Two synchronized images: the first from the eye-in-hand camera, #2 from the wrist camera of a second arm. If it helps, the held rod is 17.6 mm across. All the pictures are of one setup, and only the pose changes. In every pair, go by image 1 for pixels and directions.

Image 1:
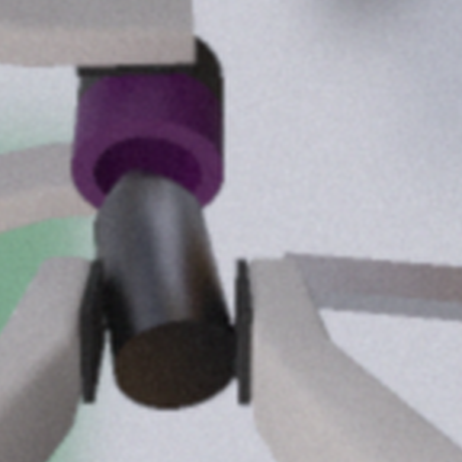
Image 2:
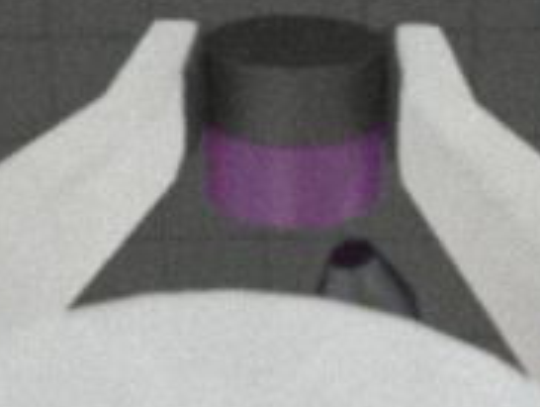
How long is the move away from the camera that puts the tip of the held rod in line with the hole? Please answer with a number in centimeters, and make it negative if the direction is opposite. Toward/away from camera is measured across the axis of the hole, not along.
0.94
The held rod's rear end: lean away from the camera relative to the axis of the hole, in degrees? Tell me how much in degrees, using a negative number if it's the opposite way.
-12
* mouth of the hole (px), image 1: (147, 174)
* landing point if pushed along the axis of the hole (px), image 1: (142, 136)

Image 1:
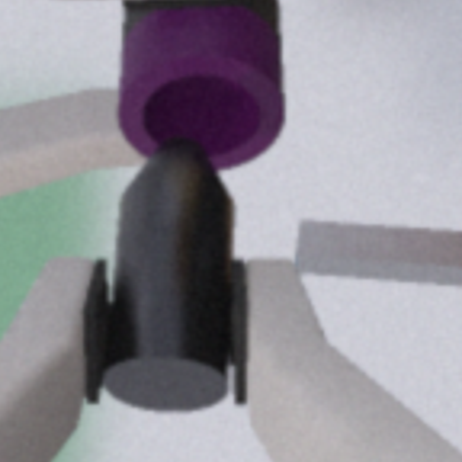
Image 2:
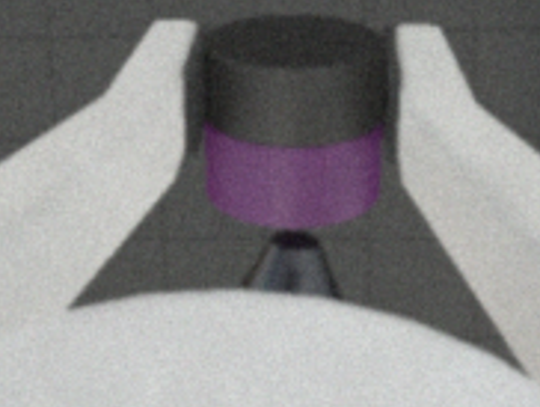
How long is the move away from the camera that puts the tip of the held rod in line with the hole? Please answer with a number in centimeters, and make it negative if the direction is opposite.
0.04
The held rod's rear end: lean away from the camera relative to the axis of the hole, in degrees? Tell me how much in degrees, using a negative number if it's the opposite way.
4
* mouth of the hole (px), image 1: (201, 117)
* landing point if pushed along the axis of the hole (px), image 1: (181, 115)

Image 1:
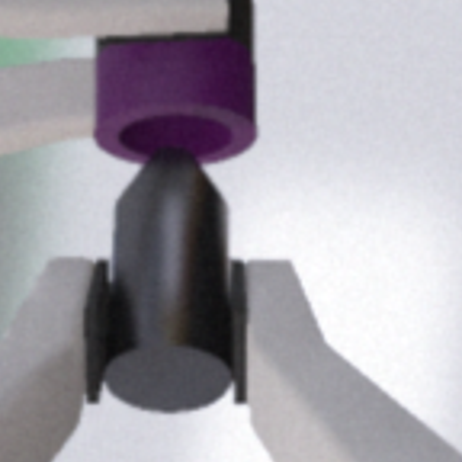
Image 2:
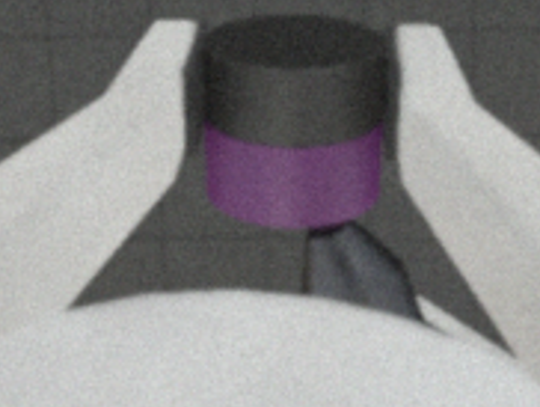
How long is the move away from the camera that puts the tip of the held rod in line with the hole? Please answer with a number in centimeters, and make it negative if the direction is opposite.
0.57
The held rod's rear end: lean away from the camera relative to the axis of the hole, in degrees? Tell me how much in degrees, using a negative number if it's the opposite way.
-21
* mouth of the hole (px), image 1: (175, 137)
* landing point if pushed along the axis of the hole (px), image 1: (172, 124)

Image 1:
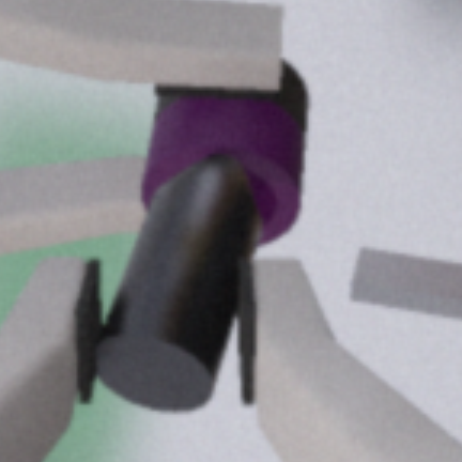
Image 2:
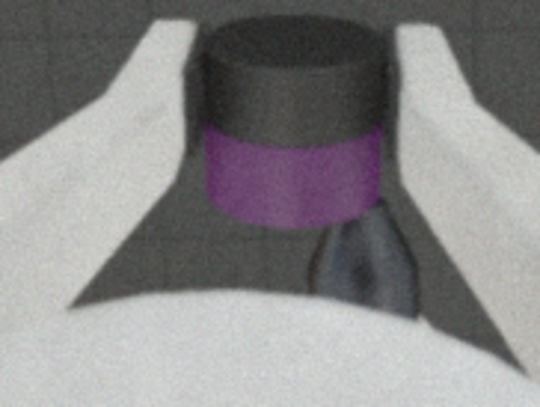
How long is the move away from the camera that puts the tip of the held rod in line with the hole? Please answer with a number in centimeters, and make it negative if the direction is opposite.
1.05
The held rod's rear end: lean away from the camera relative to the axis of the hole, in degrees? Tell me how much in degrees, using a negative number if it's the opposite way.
-3
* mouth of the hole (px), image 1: (220, 201)
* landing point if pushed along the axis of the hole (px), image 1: (223, 159)

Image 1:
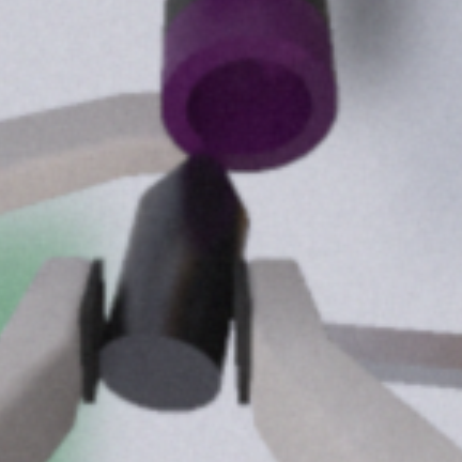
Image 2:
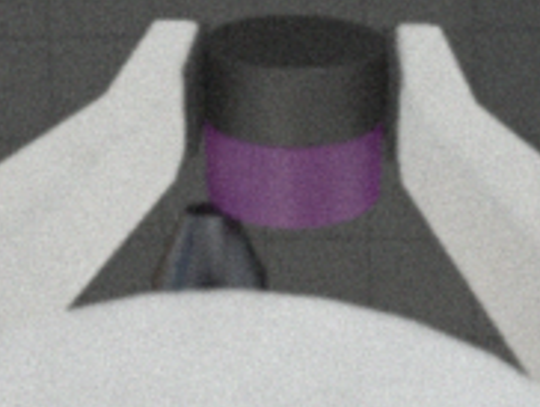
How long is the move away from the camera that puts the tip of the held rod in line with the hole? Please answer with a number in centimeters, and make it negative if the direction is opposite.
-1.21
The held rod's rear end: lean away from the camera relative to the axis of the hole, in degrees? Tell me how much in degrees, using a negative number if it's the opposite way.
-1
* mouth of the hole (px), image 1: (248, 109)
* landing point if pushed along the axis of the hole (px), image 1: (203, 168)

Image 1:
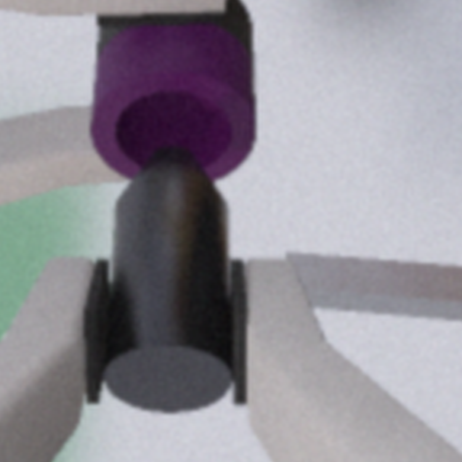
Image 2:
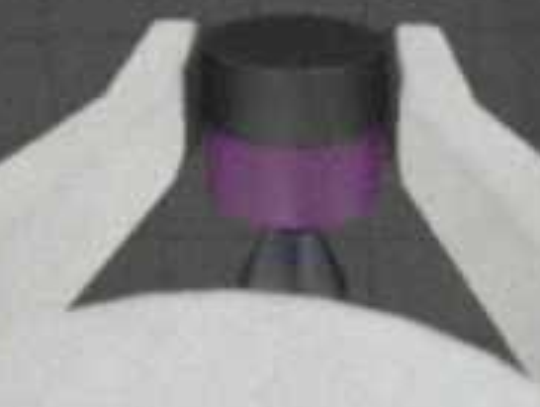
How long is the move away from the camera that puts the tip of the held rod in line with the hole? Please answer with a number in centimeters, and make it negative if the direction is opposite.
0.00
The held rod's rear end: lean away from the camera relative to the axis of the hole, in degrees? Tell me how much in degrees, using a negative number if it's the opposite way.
0
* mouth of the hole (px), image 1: (173, 134)
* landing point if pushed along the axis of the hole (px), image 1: (173, 134)
